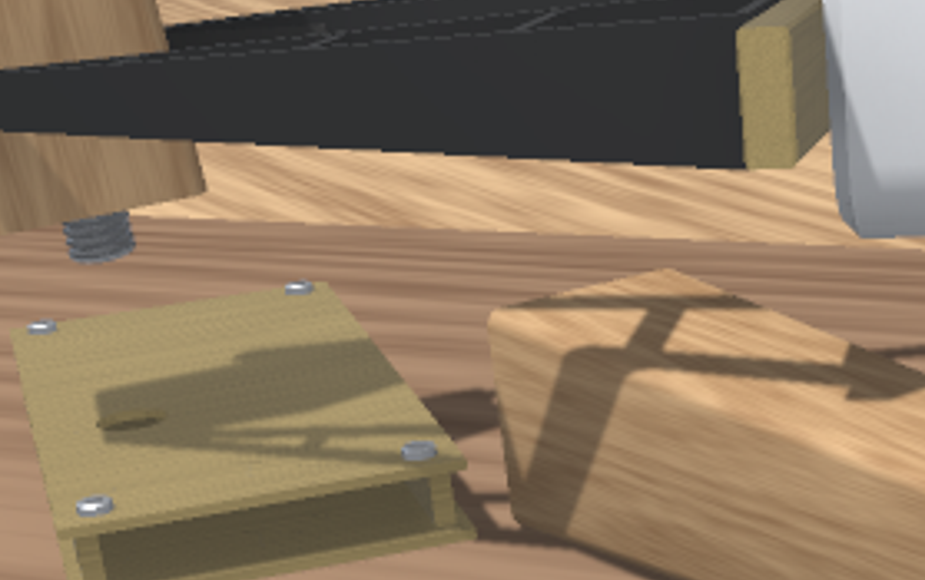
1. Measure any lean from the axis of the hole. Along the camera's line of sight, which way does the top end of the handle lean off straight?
Toward the camera
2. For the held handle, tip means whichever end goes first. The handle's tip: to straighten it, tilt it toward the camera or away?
Toward, by 6.2°.
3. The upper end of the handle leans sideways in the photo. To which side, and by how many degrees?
Left, 2.9°
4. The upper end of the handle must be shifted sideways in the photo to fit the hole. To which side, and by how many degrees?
Right, 2.9°
